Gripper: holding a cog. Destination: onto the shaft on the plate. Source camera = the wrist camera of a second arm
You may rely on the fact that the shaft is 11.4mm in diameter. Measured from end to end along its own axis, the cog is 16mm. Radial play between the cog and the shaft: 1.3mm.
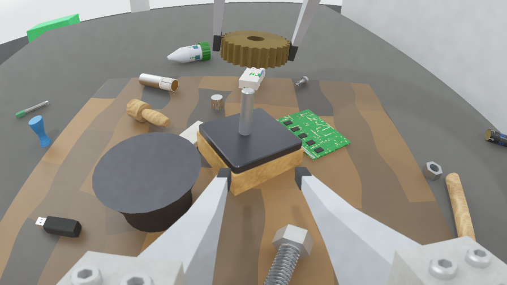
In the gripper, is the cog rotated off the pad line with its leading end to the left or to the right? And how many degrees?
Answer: 5° right
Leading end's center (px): (254, 56)
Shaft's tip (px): (248, 89)
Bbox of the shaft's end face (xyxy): [242, 87, 253, 92]
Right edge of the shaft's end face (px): (253, 90)
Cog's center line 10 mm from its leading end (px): (255, 45)
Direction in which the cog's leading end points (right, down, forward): [-0.08, 0.80, 0.60]
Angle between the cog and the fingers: 17°
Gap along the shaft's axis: 29.8 mm
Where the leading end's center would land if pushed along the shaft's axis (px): (251, 89)
